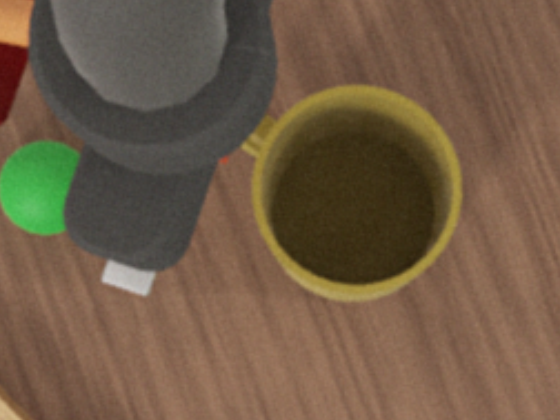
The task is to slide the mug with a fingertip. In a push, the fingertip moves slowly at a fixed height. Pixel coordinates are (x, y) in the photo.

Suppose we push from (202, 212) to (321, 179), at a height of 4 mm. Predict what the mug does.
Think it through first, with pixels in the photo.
In the photo, it goes mostly right.
The center of mass is at (343, 196). Projected to the push's height, it's at (342, 205).
The push's line passes above the center of mass.
Pushing right, above the center of mass, turns it clockwise.
Answer: It slides, and turns clockwise by about 25° (seen from above).
